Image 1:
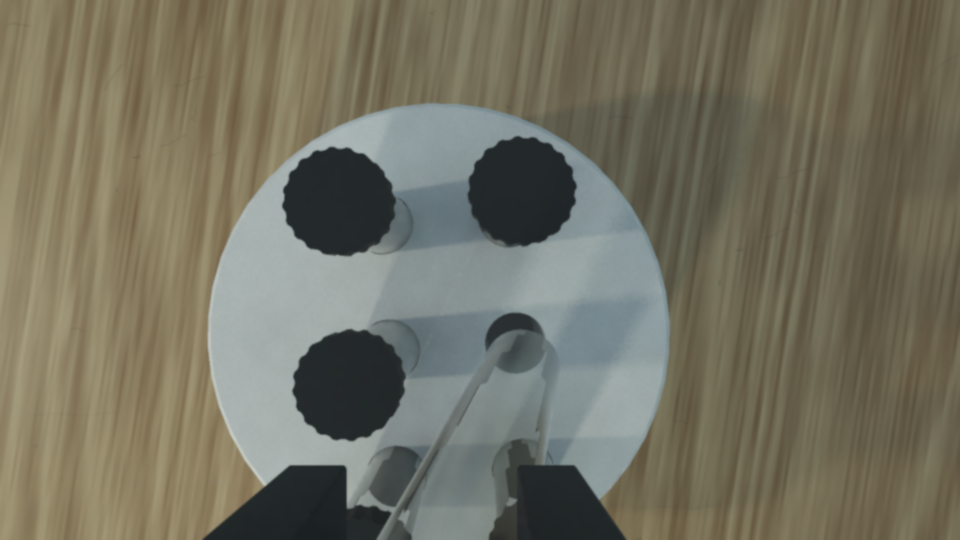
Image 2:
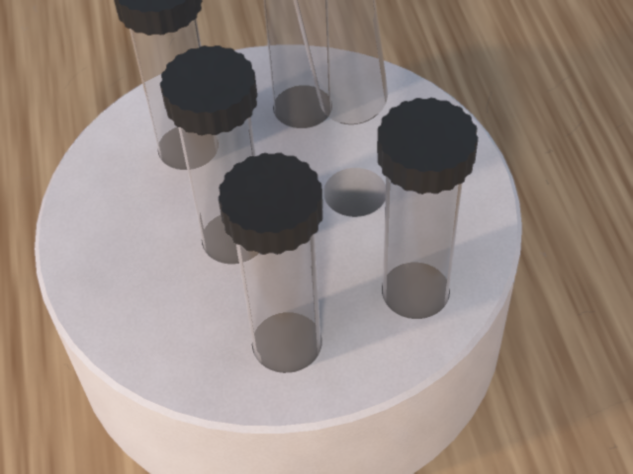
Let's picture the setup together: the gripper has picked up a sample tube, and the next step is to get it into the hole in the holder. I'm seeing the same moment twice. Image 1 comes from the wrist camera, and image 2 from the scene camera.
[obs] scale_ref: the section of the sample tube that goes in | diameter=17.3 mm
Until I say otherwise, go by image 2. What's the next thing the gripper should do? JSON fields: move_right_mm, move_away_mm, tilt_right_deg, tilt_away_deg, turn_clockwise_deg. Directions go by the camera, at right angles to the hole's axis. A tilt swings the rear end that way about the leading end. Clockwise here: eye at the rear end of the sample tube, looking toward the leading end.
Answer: {"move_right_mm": 0.2, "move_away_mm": 1.0, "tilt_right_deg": 6, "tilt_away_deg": 12, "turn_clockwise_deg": 0}
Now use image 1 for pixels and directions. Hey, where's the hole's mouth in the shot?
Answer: (515,343)
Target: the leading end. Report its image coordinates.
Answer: (522,365)
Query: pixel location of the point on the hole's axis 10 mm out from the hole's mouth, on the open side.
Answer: (517,346)
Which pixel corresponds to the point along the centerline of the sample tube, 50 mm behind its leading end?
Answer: (488,459)
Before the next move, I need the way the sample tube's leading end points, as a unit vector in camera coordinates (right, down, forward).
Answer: [0.17, -0.15, 0.97]
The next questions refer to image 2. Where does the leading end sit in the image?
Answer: (353,96)
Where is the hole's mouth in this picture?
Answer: (355,191)
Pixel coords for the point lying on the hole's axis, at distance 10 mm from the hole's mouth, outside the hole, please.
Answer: (355,168)
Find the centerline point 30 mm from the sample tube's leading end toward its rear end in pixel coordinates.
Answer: (339,25)
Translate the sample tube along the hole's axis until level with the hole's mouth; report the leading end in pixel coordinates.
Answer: (354,194)
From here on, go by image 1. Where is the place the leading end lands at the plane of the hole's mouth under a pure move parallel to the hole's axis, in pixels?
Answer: (513,346)
